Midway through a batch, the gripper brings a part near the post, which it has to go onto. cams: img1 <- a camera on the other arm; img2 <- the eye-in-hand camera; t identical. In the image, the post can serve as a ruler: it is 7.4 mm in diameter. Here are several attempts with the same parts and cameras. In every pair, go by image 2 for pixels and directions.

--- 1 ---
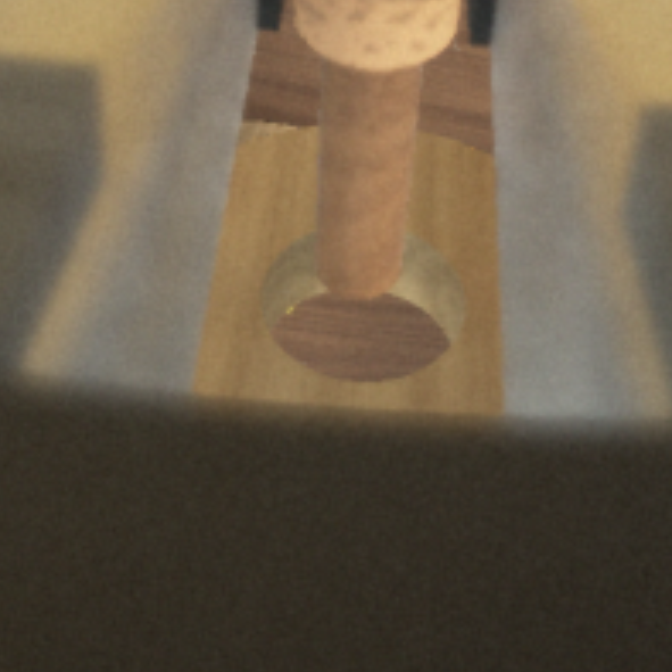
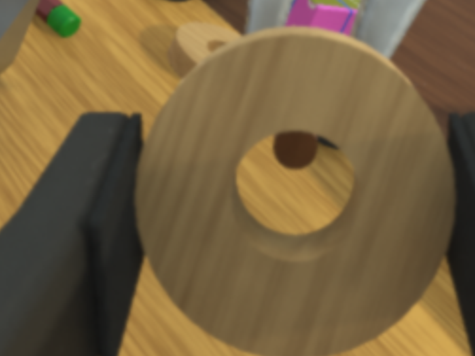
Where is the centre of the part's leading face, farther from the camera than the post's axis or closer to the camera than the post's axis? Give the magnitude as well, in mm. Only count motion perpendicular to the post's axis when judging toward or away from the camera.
2 mm farther

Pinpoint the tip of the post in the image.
(295, 147)

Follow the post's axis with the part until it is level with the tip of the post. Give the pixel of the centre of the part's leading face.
(295, 160)

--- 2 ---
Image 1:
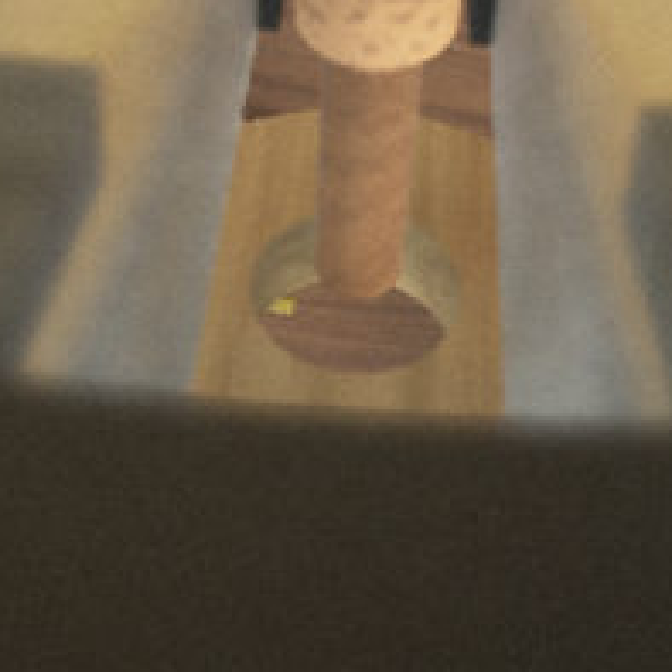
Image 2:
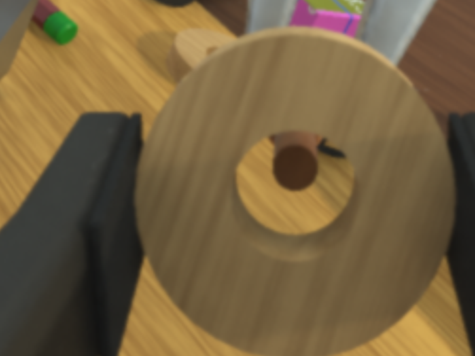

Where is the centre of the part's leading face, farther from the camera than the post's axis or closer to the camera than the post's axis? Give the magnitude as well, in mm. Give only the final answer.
0 mm

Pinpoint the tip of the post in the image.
(295, 167)

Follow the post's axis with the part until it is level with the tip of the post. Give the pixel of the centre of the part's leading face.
(295, 167)

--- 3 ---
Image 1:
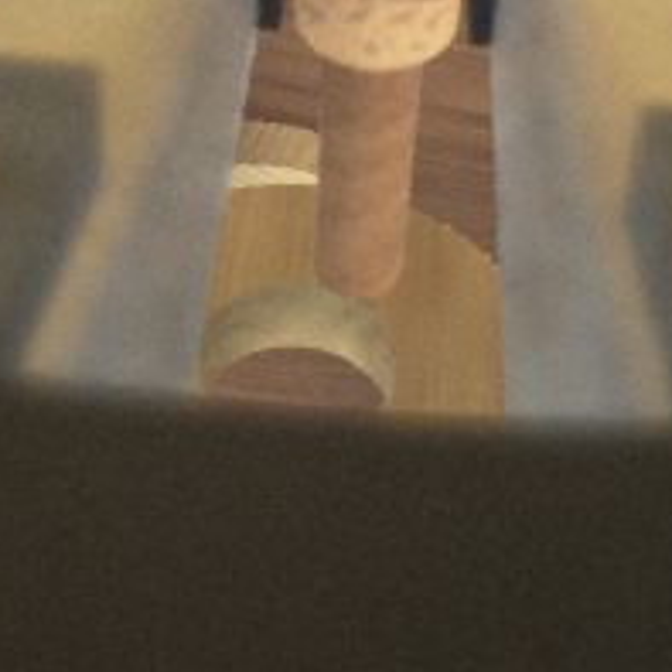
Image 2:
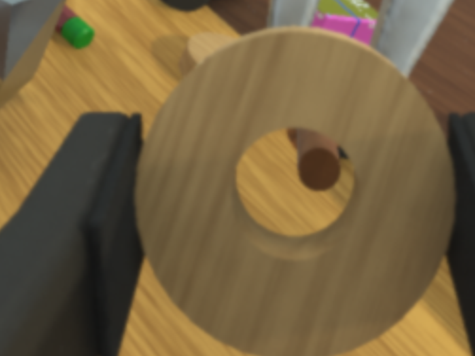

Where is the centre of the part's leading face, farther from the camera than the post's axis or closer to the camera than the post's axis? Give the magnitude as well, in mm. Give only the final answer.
3 mm closer

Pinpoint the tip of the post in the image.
(319, 169)

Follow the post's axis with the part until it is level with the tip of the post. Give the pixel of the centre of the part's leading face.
(295, 152)

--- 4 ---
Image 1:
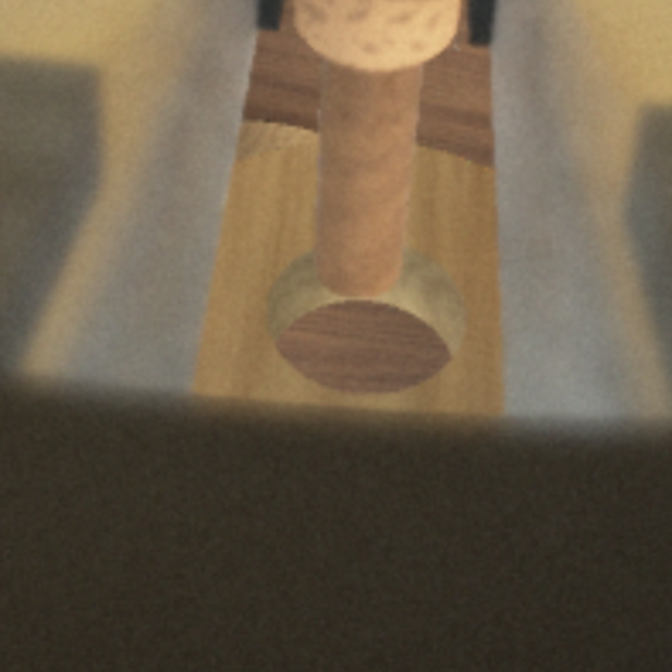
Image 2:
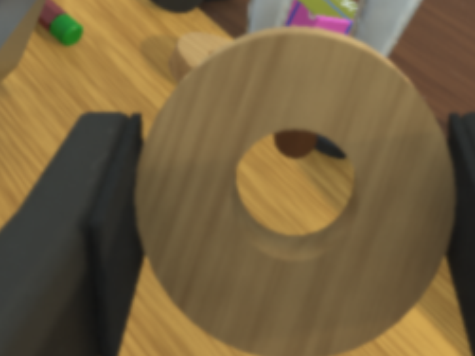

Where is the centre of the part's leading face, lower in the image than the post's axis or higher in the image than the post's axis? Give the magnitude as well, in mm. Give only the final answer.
3 mm lower

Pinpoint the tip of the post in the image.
(295, 136)

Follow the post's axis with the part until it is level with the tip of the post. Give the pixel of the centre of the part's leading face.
(295, 156)
